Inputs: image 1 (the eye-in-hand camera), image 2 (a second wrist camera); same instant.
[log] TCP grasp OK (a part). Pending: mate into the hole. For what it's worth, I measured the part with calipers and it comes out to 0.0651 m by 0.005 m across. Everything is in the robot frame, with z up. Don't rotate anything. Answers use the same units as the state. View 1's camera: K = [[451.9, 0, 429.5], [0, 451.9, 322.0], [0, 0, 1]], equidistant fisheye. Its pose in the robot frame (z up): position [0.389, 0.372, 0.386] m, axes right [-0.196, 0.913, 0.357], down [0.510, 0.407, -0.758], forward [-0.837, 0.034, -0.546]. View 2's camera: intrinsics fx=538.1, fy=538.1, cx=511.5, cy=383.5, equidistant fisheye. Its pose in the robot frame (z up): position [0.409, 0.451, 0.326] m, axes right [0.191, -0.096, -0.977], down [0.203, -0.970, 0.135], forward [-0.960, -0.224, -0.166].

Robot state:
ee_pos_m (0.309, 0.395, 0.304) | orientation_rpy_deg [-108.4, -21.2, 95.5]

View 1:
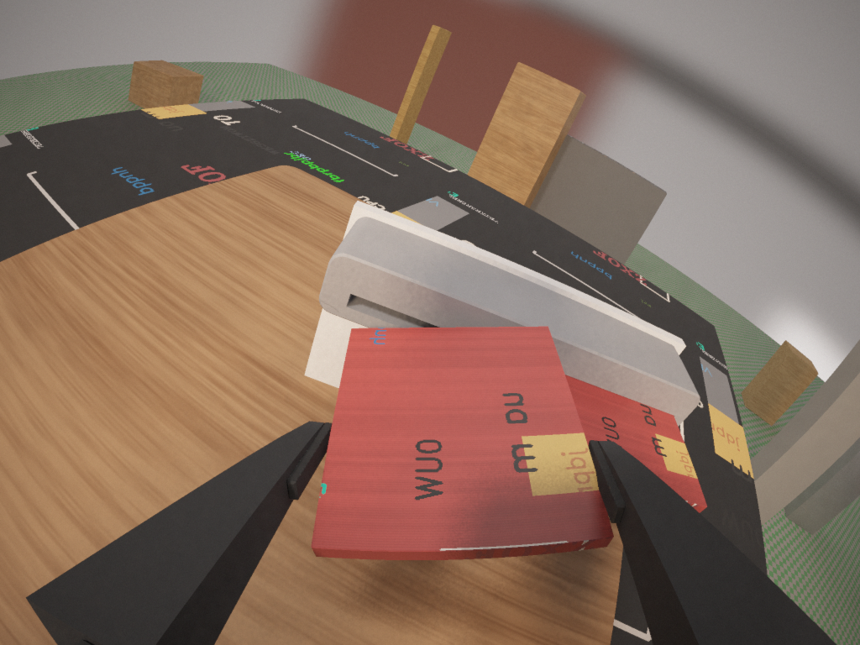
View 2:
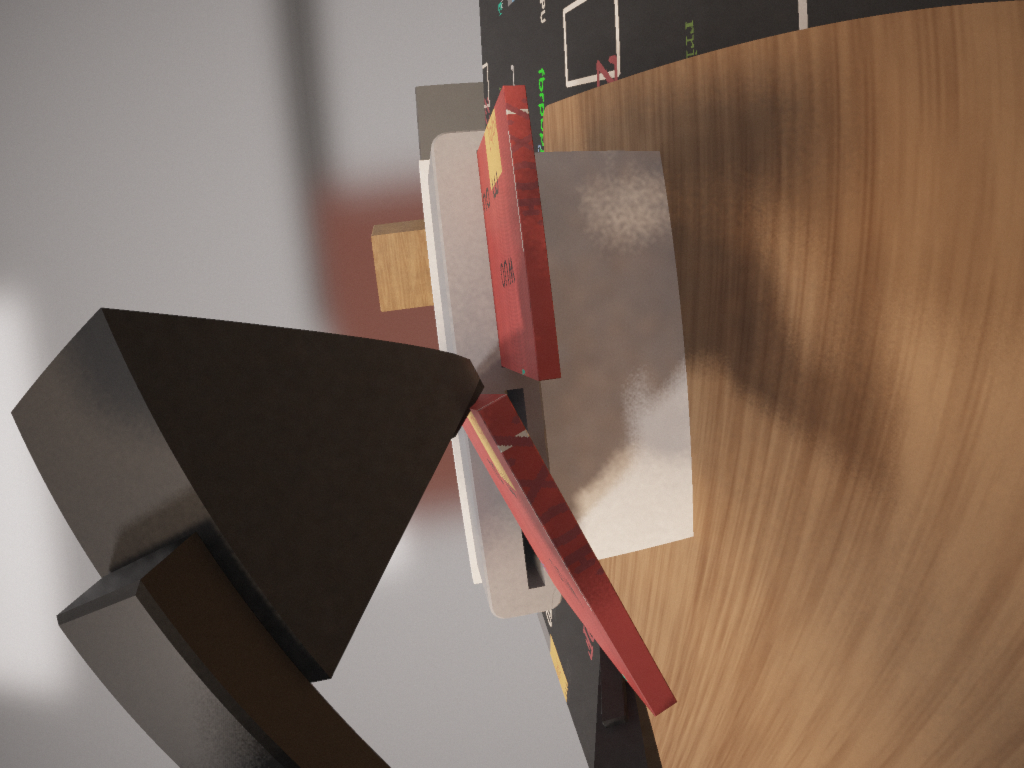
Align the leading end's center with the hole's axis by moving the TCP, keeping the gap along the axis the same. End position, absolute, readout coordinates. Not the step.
(0.309, 0.392, 0.299)
